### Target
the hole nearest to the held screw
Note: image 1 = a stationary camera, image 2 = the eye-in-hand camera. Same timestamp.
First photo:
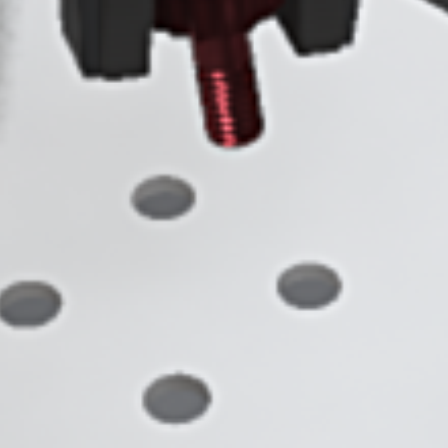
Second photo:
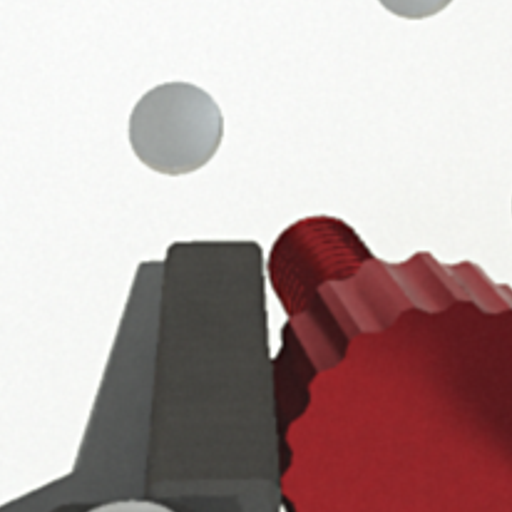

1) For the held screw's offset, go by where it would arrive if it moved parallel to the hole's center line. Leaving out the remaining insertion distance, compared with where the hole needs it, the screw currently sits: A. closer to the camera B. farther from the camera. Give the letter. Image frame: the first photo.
B
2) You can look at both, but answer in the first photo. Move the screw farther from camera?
No
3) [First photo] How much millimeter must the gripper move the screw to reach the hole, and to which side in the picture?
9.2 mm to the right
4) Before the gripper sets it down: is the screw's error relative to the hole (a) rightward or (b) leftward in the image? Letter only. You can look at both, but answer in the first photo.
b
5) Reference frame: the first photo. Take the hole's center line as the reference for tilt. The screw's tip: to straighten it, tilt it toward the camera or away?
Away, by 3°.
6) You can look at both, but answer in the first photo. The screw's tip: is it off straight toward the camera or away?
Toward, by 3°.
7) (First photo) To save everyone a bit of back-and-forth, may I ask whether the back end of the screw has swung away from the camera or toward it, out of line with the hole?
Away
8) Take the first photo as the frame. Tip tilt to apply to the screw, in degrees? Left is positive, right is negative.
+5°
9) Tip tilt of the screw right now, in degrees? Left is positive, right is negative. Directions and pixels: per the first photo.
-5°
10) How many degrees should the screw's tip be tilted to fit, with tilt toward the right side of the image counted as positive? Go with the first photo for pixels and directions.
-5°
